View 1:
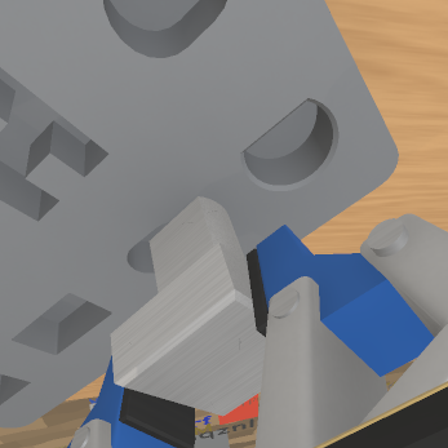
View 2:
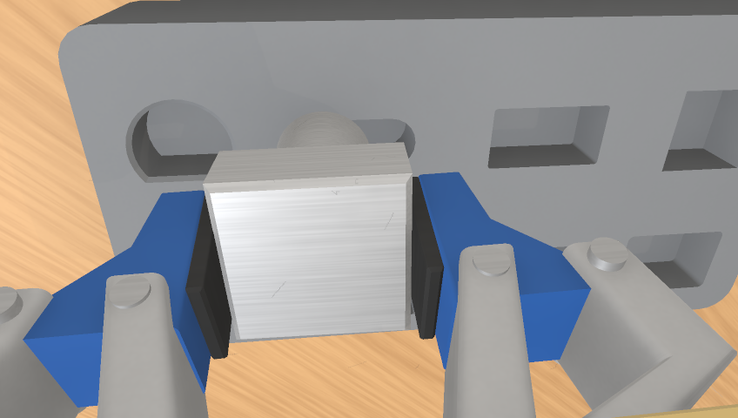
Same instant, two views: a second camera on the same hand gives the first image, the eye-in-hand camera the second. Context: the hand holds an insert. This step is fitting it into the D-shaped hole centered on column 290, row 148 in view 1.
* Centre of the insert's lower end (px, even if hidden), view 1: [189, 229]
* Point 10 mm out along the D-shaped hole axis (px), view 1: [303, 174]
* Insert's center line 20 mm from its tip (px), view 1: [205, 287]
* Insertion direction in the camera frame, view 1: [-0.23, -0.77, 0.59]
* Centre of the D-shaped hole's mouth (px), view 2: [182, 151]
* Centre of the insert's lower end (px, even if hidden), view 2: [324, 154]
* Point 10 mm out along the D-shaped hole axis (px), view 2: [171, 171]
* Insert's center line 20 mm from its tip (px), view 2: [321, 199]
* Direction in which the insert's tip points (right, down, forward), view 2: [-0.05, -0.49, 0.87]
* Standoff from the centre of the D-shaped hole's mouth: 2.4 mm
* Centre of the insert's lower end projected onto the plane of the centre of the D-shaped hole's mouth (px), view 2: [323, 150]
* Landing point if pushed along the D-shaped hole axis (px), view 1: [188, 223]

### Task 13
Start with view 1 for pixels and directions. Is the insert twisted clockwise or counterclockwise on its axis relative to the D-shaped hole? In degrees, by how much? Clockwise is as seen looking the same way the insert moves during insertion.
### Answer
2° counterclockwise

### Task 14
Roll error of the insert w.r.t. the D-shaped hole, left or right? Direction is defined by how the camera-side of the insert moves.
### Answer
Left

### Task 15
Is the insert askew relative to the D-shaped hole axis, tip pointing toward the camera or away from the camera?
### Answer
Away

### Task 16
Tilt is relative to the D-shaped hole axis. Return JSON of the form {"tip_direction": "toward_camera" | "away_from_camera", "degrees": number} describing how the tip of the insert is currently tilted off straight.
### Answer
{"tip_direction": "away_from_camera", "degrees": 2}

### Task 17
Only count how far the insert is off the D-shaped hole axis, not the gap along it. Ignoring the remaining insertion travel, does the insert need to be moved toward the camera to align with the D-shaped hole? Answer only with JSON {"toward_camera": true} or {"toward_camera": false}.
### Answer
{"toward_camera": true}

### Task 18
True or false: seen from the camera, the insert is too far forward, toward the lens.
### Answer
False

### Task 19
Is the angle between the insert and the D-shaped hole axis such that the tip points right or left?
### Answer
Left

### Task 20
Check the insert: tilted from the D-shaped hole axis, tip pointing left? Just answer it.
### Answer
Yes
